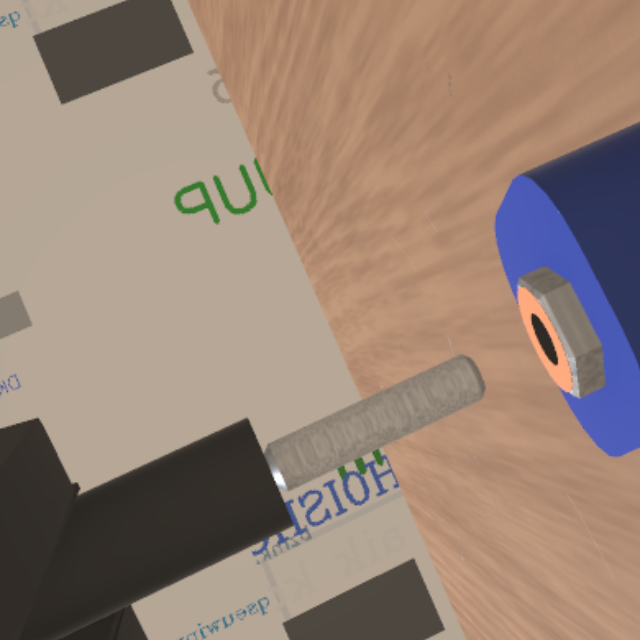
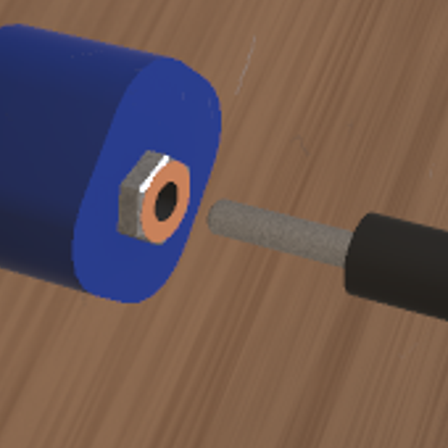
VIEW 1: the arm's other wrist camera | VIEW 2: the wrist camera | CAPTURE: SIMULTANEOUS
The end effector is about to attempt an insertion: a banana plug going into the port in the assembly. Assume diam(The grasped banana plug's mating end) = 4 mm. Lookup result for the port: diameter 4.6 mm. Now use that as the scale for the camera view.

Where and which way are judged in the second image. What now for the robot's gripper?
It's lined up and straight, so push it straight in.
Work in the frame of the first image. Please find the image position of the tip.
(477, 373)
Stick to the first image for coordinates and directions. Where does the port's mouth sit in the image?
(544, 339)
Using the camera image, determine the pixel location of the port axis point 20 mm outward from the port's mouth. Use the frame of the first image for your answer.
(320, 444)
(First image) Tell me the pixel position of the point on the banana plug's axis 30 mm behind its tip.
(124, 539)
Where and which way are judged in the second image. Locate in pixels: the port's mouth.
(166, 201)
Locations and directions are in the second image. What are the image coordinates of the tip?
(214, 214)
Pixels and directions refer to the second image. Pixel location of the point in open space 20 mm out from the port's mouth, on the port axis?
(326, 243)
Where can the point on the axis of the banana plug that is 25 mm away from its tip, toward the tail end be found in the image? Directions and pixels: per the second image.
(422, 269)
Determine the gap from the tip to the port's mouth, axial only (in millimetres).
6.3 mm
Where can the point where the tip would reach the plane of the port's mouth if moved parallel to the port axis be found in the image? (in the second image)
(164, 202)
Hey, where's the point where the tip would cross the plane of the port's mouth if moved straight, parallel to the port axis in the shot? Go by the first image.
(546, 341)
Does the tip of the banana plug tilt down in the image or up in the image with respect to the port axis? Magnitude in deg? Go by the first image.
0°
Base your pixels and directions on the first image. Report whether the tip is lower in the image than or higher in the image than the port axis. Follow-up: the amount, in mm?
lower, 0.2 mm
